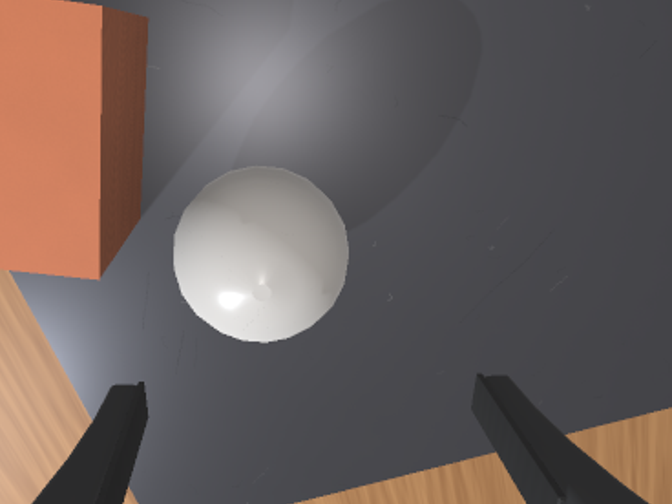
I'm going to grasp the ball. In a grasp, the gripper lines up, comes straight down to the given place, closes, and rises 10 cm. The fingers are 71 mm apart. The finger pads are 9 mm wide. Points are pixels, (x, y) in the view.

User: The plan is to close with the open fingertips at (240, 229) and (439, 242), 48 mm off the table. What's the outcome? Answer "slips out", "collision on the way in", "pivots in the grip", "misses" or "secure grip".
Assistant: collision on the way in
